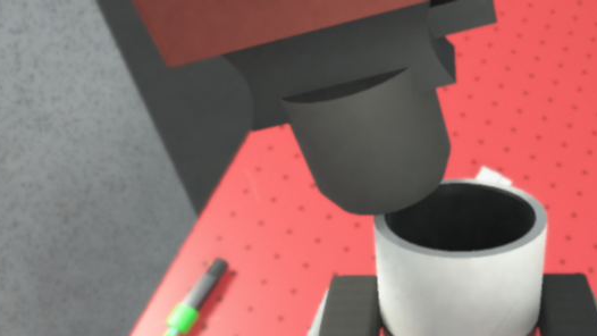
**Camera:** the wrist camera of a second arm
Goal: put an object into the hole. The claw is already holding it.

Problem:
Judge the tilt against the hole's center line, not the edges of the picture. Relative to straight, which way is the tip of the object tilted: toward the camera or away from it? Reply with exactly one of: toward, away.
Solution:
away

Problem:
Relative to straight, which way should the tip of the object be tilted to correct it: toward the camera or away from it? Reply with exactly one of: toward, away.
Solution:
toward

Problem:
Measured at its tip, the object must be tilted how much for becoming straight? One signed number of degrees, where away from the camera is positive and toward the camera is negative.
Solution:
-6°

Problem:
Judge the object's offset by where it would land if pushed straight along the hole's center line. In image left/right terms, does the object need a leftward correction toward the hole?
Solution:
No

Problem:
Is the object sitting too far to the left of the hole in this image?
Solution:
Yes

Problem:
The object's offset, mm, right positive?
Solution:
-10 mm

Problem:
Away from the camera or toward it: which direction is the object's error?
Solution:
Away from the camera.

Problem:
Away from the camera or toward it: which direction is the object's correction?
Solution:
Toward the camera.

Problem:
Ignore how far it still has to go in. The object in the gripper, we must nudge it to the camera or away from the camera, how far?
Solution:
To the camera, 6 mm.

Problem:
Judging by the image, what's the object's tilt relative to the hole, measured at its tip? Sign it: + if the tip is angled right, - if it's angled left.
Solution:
14°
